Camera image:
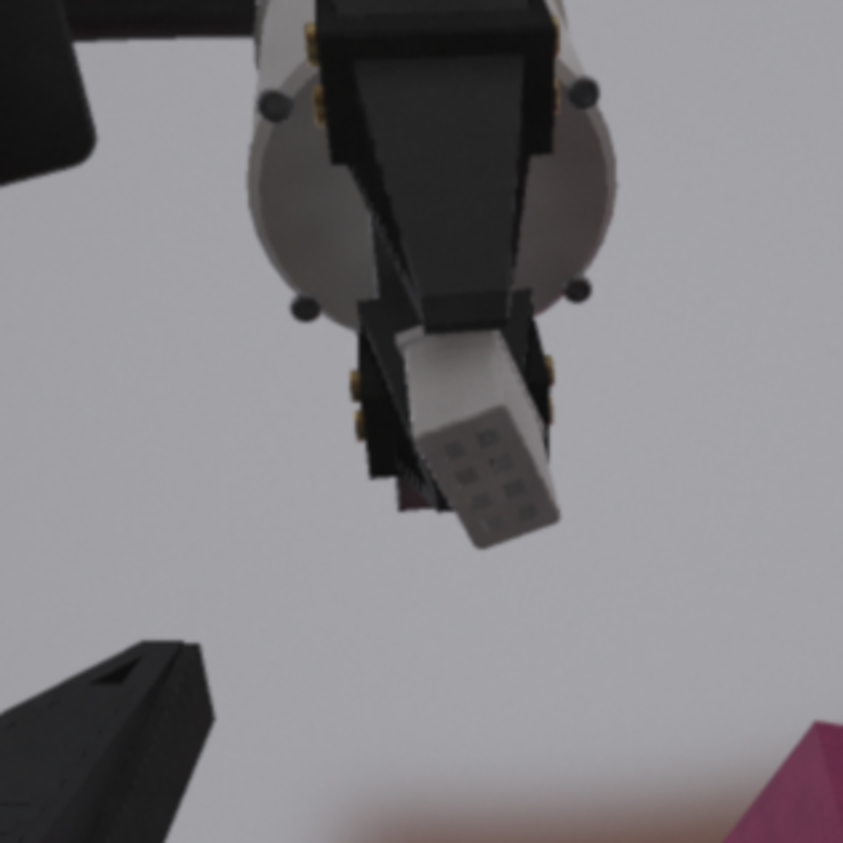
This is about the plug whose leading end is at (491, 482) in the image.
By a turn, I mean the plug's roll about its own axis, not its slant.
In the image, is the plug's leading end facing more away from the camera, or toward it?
toward

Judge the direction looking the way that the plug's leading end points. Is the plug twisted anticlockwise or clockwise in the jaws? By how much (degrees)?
clockwise, 19°

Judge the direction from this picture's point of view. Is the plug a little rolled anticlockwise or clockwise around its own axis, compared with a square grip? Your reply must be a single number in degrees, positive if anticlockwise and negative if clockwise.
19
